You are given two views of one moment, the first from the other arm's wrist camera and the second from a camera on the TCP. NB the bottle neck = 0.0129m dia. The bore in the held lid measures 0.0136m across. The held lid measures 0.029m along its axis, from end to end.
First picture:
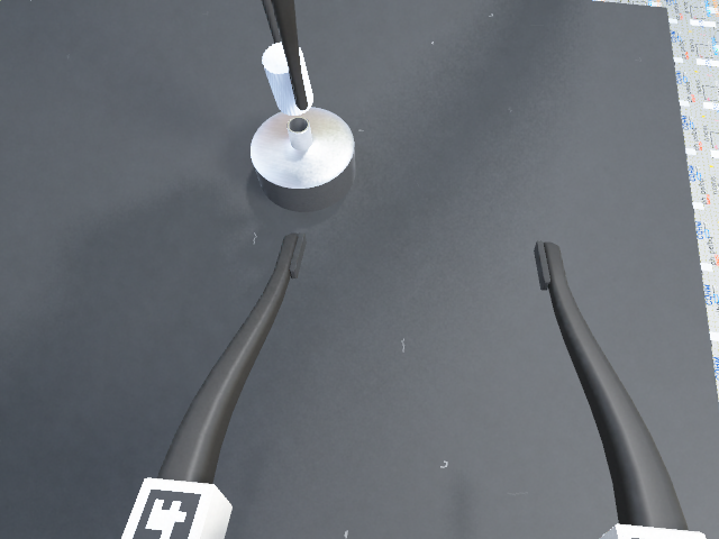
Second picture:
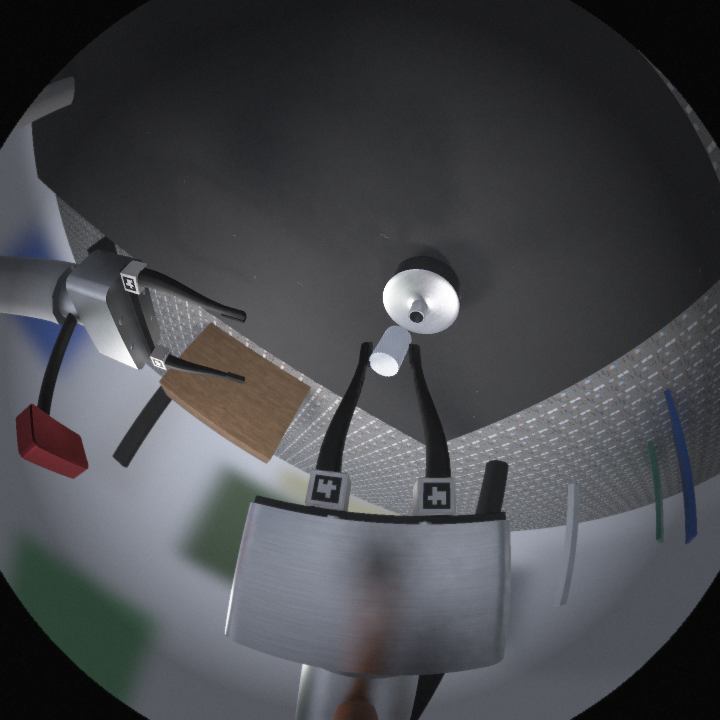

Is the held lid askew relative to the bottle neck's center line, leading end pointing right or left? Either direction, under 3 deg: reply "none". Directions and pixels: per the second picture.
right
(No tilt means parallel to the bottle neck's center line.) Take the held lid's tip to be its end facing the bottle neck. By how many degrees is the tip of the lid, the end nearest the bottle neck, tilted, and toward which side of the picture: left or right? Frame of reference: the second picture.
4.5° to the right
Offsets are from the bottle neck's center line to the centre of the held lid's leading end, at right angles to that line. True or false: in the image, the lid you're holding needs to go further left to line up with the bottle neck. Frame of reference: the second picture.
False
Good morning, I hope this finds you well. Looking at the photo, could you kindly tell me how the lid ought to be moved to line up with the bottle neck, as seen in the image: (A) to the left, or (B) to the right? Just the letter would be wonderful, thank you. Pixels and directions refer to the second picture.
B
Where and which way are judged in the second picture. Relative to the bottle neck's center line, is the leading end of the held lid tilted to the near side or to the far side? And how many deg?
4.1 deg to the far side
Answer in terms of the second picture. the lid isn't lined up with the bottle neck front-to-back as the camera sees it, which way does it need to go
forward, toward the camera
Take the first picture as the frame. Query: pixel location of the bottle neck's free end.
[298, 124]
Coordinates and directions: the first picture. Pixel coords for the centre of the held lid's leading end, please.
[295, 100]
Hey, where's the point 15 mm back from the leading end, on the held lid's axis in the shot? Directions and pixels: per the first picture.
[288, 79]
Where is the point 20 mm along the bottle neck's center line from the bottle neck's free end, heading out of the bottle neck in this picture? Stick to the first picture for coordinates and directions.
[293, 97]
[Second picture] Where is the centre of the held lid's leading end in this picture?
[398, 337]
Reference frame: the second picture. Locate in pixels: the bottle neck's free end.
[416, 317]
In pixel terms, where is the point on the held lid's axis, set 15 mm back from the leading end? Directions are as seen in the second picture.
[391, 350]
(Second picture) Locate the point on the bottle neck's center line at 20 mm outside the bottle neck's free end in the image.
[410, 334]
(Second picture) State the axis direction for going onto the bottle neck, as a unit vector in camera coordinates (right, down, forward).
[0.34, -0.71, 0.62]
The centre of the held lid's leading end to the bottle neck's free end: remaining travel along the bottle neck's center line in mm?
25.3 mm
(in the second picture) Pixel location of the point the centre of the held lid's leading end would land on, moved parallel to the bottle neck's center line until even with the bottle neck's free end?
[406, 315]
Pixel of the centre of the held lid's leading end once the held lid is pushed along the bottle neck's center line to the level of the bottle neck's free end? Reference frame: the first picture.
[301, 134]
